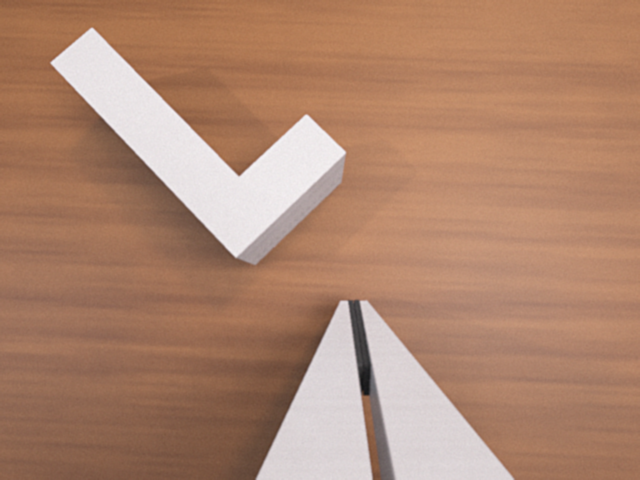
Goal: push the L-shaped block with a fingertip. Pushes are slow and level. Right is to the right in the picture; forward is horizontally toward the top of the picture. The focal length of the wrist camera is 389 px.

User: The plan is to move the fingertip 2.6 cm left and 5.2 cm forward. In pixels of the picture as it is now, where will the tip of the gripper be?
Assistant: [279, 170]

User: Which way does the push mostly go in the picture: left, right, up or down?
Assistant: up

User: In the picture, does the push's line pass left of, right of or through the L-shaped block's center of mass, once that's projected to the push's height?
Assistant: Right of it

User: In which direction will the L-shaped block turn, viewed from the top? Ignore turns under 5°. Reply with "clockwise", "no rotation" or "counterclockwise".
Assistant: counterclockwise

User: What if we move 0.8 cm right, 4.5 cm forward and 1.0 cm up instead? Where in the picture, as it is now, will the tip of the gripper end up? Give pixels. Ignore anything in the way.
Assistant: [376, 179]

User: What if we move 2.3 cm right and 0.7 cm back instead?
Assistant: [418, 333]

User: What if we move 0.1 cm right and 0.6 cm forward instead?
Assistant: [356, 294]

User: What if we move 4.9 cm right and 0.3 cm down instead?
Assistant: [489, 312]

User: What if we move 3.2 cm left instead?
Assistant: [260, 312]
